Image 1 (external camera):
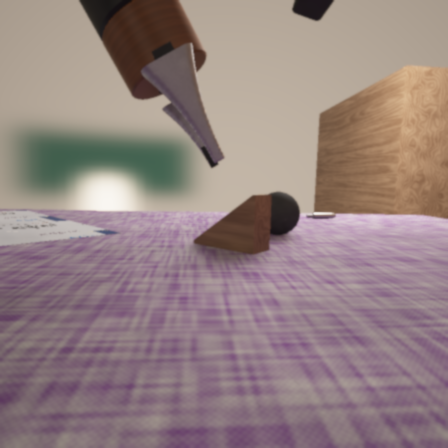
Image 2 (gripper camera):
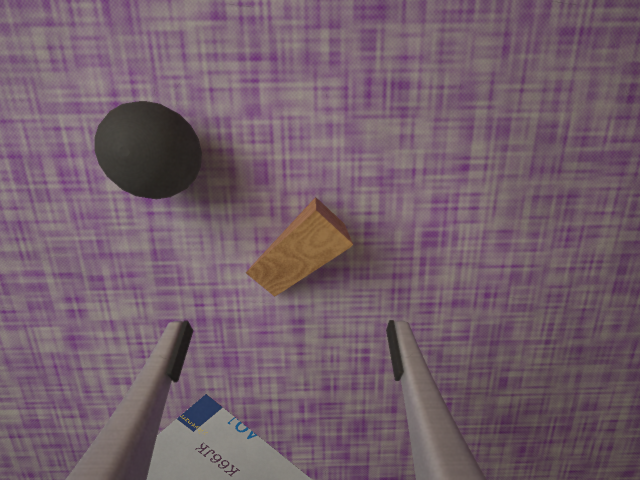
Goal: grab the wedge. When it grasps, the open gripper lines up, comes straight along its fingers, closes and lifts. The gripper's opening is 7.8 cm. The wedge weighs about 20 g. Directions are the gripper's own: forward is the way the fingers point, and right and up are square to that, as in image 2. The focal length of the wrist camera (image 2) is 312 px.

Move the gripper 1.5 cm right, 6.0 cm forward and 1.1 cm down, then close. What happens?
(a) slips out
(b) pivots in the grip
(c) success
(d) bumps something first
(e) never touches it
c

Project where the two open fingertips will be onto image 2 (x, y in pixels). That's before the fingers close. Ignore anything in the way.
(254, 237) and (393, 238)

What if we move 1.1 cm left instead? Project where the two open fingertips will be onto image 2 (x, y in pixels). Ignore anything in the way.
(162, 325) and (359, 324)

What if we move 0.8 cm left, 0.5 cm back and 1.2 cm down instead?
(176, 351) and (365, 350)

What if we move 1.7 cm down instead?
(202, 345) and (380, 344)
